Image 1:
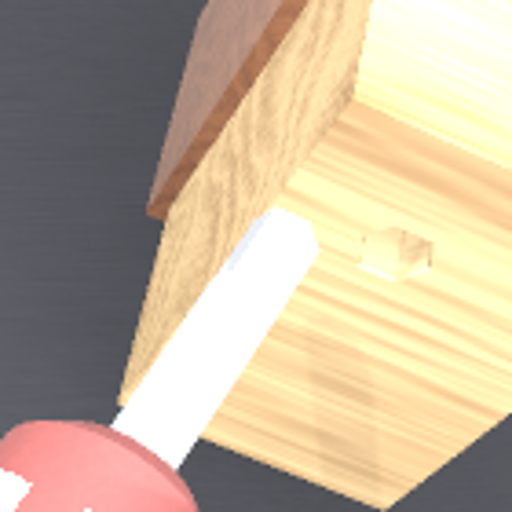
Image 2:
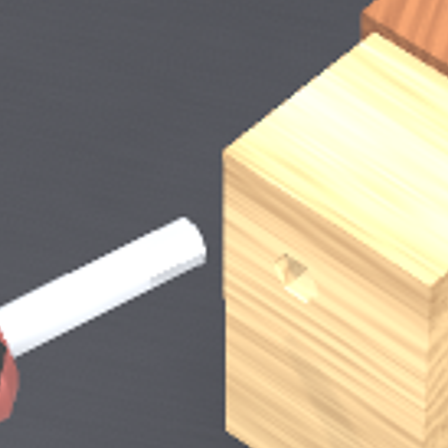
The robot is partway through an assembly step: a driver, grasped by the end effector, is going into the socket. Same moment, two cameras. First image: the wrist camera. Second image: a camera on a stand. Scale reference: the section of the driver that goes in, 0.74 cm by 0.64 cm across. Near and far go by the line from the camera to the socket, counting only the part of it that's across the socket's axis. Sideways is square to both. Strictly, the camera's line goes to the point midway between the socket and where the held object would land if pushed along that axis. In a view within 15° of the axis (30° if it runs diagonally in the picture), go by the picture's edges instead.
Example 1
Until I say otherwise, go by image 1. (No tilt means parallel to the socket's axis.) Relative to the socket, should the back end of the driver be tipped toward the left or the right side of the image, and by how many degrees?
Toward the right side, 17 degrees
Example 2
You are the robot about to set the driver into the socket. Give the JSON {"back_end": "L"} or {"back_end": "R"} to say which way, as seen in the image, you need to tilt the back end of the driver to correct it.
{"back_end": "R"}
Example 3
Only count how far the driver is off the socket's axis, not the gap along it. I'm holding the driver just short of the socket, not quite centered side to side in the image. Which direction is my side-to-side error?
Leftward.
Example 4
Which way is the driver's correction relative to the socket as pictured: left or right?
Right
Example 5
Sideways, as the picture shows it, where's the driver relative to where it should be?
Too far left
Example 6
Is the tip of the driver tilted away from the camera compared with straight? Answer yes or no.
yes
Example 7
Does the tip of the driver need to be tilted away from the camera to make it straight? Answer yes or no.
no
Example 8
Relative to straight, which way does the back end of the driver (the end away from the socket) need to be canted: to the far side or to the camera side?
Far side
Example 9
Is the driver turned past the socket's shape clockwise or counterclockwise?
counterclockwise
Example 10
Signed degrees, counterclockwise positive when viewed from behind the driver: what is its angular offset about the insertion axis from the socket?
+16
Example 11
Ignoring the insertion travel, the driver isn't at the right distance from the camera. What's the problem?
It's too close to the camera.
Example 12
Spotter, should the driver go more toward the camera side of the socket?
No
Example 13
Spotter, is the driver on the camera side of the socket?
Yes
